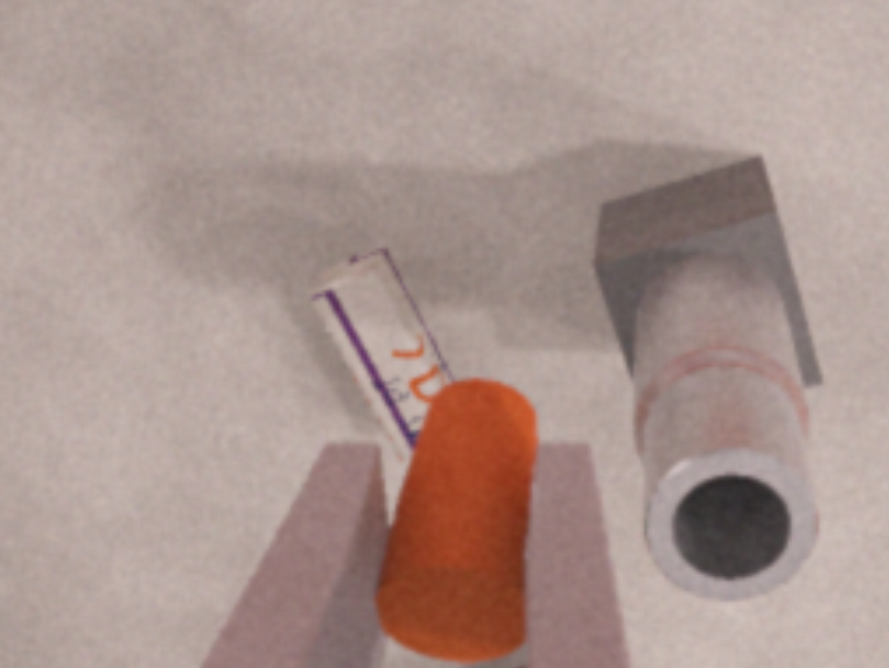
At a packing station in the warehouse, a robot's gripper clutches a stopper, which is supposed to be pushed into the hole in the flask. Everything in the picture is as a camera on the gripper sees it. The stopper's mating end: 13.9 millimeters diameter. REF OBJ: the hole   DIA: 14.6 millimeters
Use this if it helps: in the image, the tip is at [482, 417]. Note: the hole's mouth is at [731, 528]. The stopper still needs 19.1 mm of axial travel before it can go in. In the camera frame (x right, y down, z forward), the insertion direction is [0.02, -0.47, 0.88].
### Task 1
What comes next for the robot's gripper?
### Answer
Tilt the stopper's tail end 22° toward the camera, pivoting on its tip. Shift the stopper 0.0282 m right and 0.0216 m away from the camera. Then guide it straight in.
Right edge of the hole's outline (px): [791, 531]
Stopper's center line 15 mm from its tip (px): [466, 530]
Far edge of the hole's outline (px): [726, 579]
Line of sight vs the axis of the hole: 29°
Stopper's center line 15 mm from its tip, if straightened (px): [465, 483]
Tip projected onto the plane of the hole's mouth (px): [500, 349]
